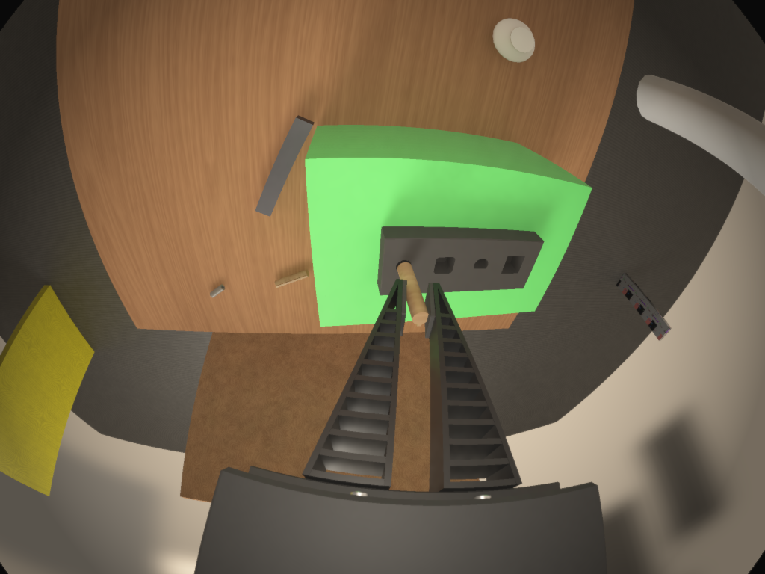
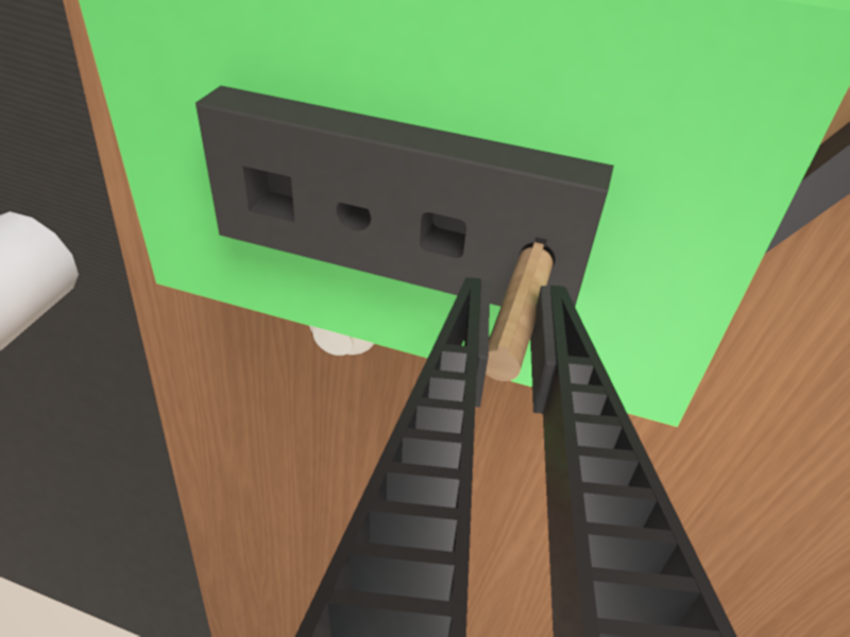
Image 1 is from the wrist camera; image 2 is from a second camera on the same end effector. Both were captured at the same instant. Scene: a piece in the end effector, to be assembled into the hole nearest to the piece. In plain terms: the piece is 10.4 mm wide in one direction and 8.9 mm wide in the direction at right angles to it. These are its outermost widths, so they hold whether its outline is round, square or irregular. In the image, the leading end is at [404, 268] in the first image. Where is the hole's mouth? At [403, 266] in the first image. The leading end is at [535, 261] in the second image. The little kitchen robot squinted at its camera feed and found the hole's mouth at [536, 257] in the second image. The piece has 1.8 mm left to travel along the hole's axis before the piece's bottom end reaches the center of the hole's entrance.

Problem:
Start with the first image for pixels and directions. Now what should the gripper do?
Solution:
It's lined up and straight, so slide it straight in.
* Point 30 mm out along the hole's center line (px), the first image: [415, 300]
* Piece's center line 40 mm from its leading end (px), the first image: [420, 316]
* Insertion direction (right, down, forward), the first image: [-0.13, -0.68, 0.72]
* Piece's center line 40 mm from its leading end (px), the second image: [501, 363]
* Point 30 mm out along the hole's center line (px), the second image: [512, 328]
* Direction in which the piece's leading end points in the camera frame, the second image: [0.31, -0.62, 0.72]
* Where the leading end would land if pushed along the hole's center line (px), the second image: [536, 258]
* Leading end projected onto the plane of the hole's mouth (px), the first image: [403, 266]
